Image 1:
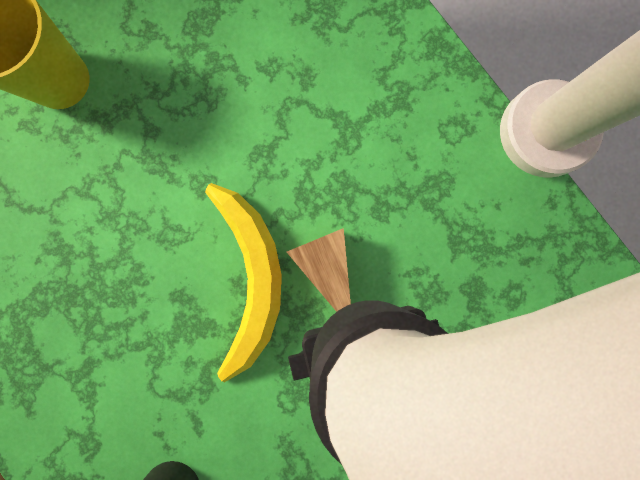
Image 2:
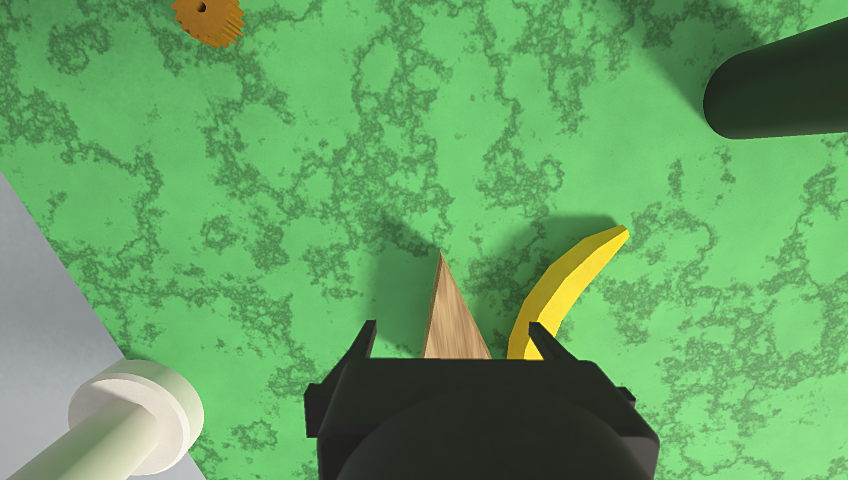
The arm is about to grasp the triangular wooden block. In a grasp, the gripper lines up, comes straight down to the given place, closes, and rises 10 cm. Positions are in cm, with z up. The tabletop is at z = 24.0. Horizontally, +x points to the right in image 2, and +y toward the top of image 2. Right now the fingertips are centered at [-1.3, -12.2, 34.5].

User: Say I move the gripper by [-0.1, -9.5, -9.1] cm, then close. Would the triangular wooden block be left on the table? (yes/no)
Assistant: yes
